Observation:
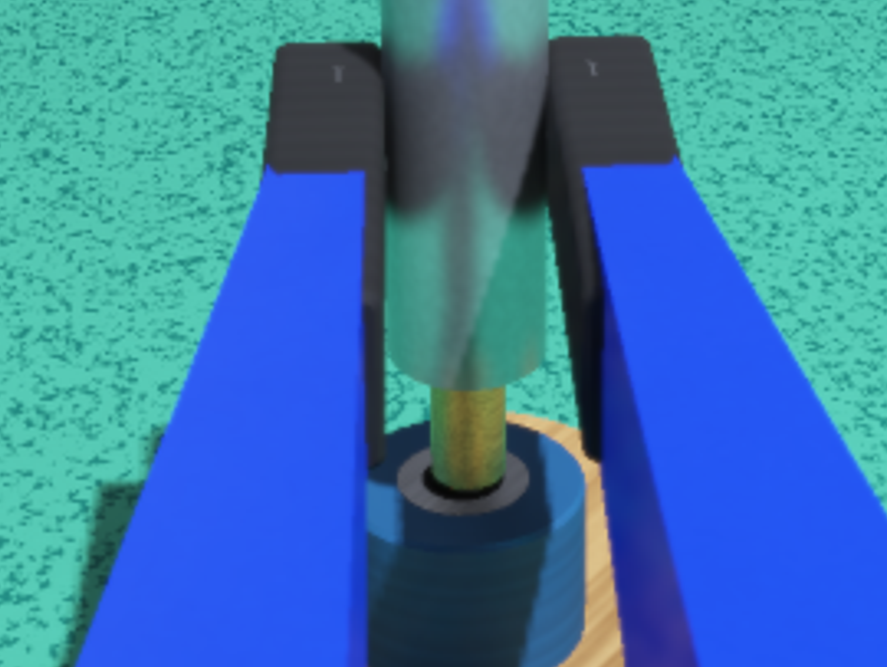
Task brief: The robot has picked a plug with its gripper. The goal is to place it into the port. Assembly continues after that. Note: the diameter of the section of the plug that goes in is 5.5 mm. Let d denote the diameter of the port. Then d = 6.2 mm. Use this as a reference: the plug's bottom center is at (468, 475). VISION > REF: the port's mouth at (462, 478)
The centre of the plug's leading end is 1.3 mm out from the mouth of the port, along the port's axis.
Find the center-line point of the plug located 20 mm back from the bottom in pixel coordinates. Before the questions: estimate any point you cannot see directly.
(466, 235)
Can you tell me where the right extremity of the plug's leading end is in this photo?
(494, 475)
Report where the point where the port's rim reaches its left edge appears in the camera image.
(421, 479)
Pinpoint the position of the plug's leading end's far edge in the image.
(468, 460)
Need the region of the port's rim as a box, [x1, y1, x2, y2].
[421, 456, 504, 501]
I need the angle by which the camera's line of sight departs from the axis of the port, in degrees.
58.2
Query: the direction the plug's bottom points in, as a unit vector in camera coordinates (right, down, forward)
[0.01, 0.94, 0.34]
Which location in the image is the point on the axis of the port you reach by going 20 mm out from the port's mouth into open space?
(459, 233)
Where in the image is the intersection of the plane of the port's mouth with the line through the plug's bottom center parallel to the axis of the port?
(469, 491)
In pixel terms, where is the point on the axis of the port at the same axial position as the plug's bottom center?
(462, 462)
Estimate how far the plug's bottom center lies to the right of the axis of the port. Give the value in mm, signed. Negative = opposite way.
0.4
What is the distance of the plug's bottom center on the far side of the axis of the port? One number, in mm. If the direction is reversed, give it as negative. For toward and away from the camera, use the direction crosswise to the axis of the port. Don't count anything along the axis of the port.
-1.8
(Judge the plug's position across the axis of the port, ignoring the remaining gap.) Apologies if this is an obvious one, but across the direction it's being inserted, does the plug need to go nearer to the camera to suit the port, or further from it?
further
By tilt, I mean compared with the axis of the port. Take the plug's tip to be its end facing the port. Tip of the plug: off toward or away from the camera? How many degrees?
Away, 3.4°
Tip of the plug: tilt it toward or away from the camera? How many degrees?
Toward, 3.4°
